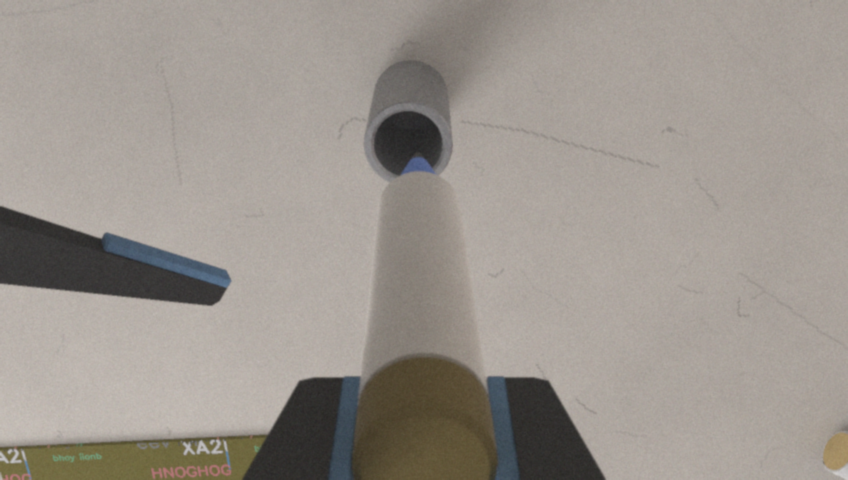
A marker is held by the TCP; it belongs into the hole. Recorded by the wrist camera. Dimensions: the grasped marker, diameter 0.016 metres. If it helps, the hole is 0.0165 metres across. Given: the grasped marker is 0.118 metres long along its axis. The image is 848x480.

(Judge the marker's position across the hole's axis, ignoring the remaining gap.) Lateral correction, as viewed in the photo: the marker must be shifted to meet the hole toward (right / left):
Left
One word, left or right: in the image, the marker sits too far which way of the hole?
right
